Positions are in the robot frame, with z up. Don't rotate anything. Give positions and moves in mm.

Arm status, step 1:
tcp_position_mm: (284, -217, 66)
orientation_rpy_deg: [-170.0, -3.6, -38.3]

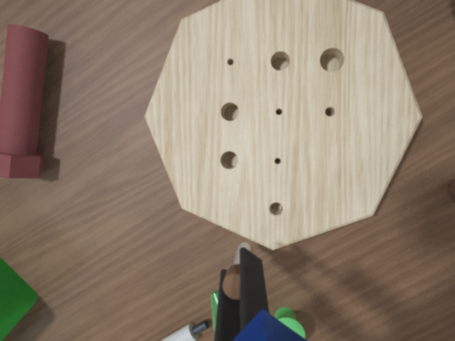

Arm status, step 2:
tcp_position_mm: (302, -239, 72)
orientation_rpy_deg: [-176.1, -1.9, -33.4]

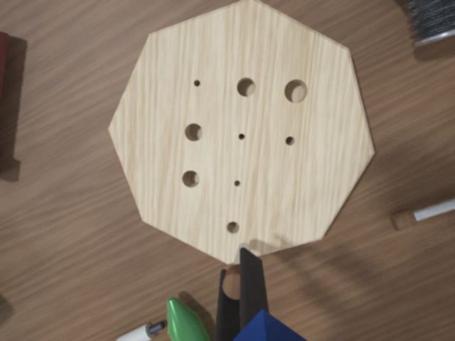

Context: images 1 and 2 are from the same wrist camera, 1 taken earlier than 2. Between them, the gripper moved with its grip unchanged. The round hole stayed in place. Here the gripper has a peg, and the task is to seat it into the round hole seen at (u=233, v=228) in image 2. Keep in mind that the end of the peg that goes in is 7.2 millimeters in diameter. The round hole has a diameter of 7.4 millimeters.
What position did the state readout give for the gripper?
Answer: (302, -239, 72)
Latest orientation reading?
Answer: [-176.1, -1.9, -33.4]
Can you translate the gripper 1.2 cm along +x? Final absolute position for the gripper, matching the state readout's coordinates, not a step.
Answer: (314, -239, 72)
